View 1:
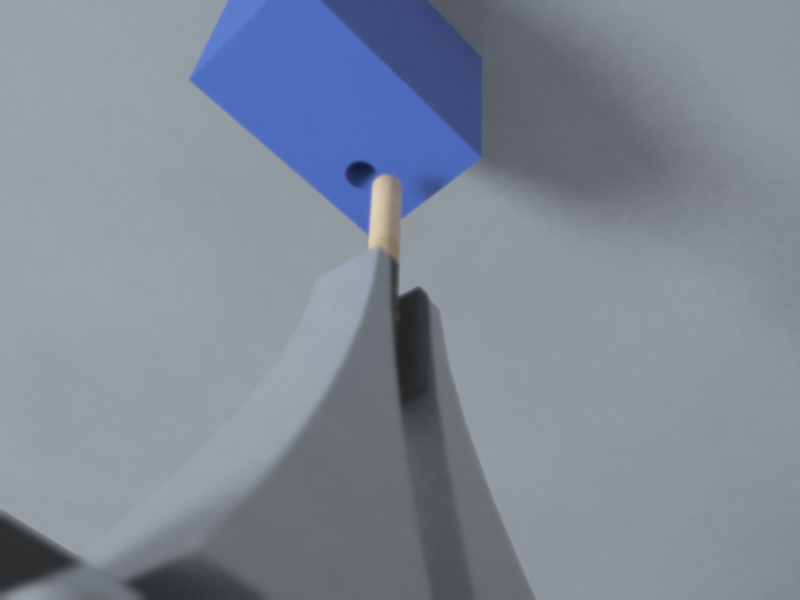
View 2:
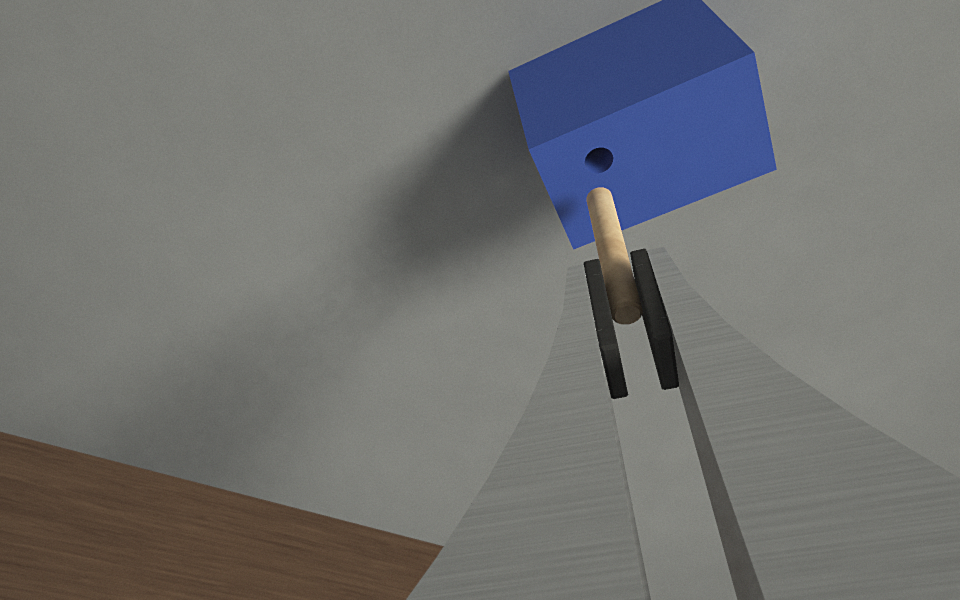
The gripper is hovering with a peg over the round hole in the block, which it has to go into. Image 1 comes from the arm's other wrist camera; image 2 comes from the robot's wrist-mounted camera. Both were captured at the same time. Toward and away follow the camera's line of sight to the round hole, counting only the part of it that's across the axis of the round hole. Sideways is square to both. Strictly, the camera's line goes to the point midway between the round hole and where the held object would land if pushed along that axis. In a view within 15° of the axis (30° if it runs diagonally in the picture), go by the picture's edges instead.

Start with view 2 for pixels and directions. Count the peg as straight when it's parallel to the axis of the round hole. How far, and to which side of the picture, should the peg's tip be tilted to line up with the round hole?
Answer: 4.0° to the left
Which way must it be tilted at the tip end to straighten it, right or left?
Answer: left
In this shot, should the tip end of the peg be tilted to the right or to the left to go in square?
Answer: It should be tilted to the left.
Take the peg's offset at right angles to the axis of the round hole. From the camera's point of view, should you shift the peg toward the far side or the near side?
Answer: The near side
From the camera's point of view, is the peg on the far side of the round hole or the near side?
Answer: The far side
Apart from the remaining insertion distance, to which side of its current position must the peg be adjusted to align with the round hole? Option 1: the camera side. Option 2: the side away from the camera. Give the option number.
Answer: 1
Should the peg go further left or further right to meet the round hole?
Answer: right
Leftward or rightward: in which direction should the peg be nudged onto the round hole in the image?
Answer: Rightward
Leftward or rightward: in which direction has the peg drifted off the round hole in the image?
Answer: Leftward
